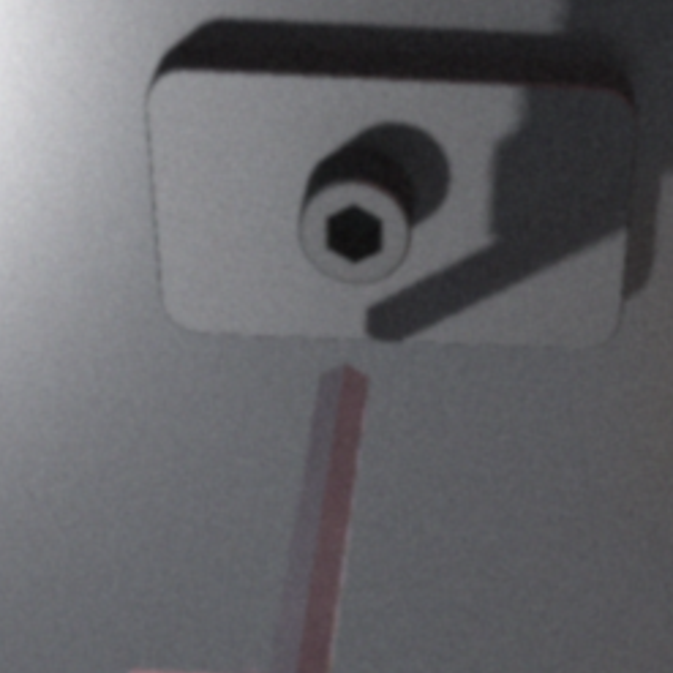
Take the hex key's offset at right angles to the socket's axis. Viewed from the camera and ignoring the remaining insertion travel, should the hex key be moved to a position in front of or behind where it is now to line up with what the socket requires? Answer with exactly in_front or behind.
in_front
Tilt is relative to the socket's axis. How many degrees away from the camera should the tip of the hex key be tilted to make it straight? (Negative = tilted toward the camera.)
4°
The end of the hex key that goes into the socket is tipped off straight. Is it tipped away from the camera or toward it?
toward
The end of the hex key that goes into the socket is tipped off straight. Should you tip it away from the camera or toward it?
away
